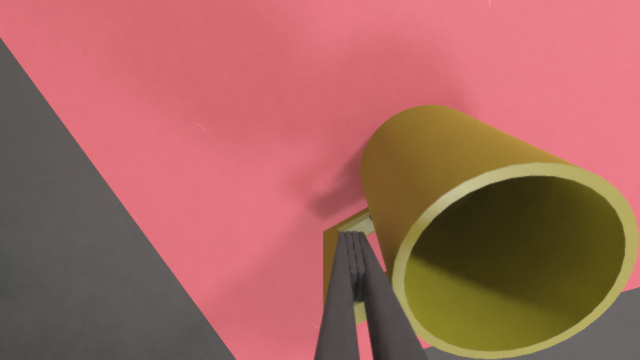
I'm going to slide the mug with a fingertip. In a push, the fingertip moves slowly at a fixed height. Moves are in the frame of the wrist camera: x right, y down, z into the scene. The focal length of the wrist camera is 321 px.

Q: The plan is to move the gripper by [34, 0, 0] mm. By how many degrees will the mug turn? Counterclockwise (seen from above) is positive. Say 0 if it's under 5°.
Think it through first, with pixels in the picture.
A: The push goes from [350, 244] to [445, 244].
In the picture, it goes mostly right.
The center of mass is at [435, 206]. Projected to the push's height, it's at [463, 245].
The push's line passes through the center of mass.
Pushing right, through the center of mass, slides it with almost no turn.
Answer: 0
